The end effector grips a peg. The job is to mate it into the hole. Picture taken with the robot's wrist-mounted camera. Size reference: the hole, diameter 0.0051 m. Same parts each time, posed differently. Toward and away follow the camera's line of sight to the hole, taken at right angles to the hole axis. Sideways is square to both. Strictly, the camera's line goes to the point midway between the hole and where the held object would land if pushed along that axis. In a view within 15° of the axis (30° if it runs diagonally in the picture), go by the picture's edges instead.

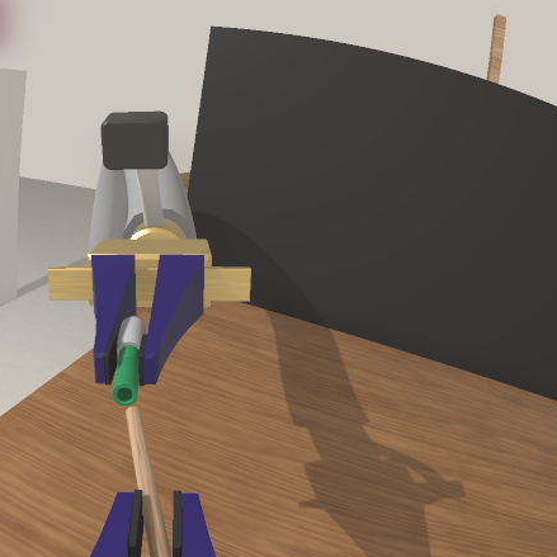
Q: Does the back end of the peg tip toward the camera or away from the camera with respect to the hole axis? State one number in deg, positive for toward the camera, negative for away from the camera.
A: -6.4

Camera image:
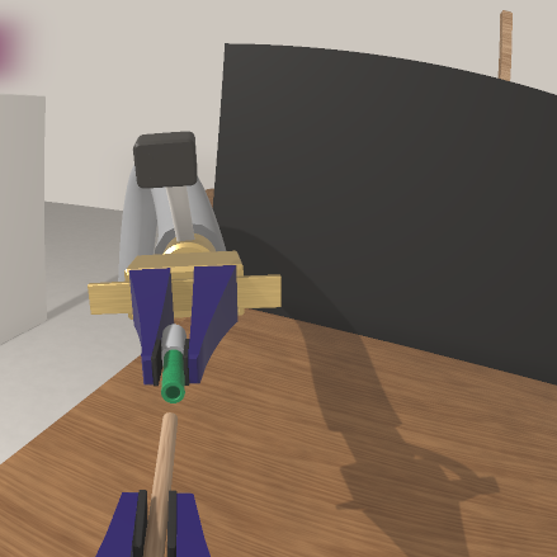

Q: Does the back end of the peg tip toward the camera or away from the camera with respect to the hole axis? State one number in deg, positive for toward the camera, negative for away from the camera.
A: -5.3

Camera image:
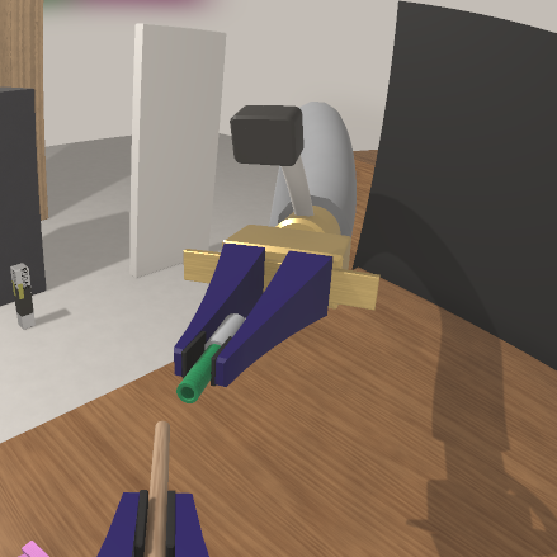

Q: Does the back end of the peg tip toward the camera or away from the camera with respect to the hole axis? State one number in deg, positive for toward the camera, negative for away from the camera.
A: 18.0

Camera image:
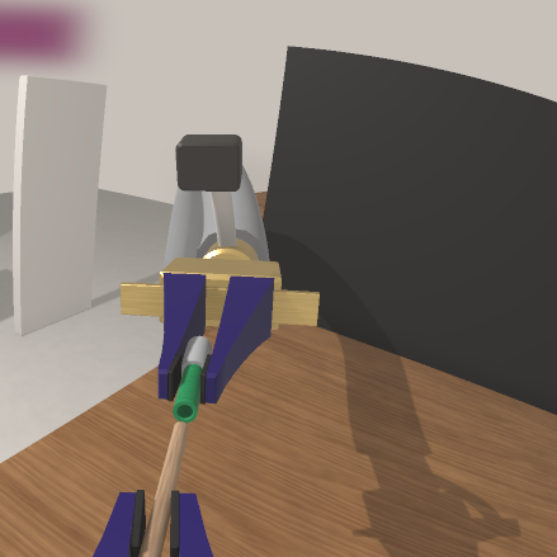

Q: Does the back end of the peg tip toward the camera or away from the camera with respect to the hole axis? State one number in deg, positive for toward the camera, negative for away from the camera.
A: 0.2

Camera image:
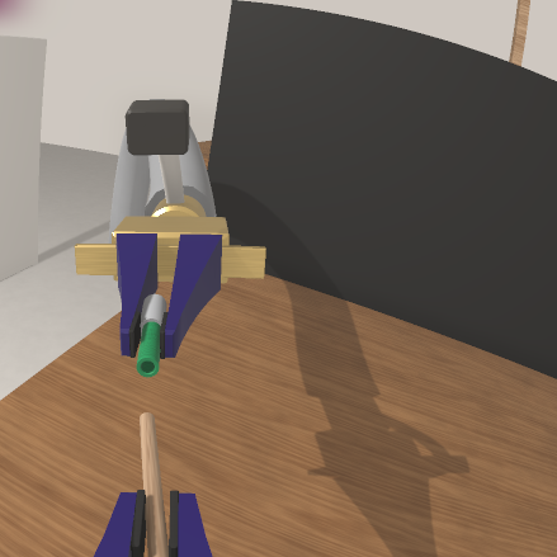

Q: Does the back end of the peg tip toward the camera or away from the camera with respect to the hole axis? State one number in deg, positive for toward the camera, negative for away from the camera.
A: 2.0

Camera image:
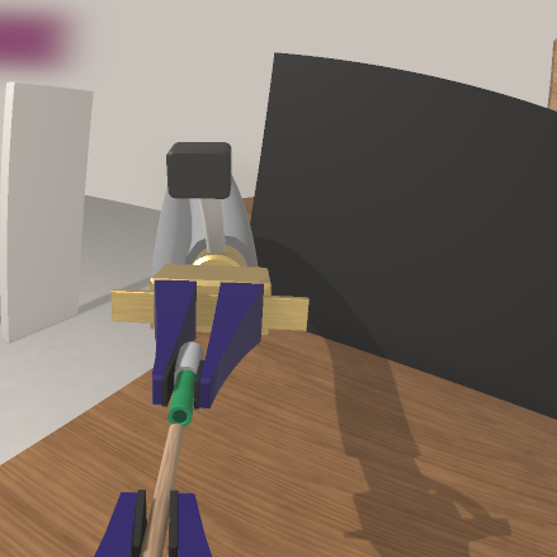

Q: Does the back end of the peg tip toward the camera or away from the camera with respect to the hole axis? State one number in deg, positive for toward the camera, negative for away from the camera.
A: 0.9

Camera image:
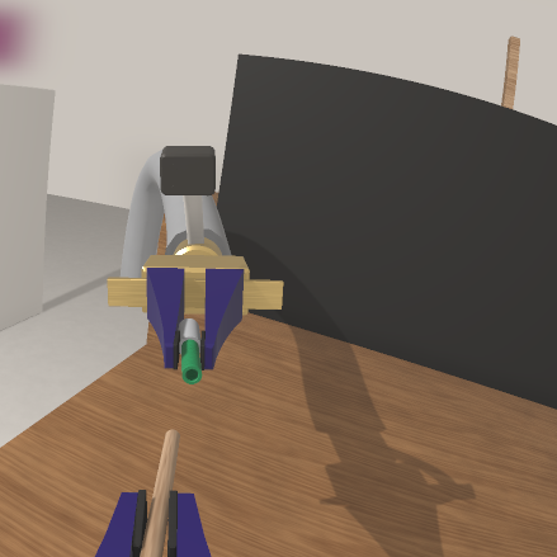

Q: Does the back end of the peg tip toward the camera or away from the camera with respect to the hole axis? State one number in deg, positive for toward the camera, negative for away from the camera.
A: 5.2

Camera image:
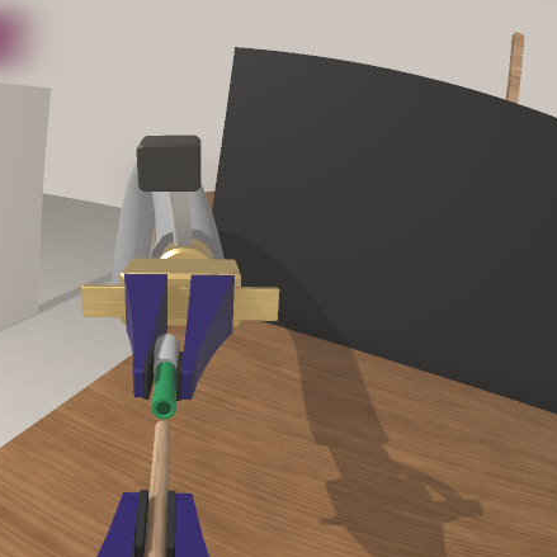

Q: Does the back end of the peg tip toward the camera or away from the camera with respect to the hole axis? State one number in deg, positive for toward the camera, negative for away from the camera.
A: 0.0
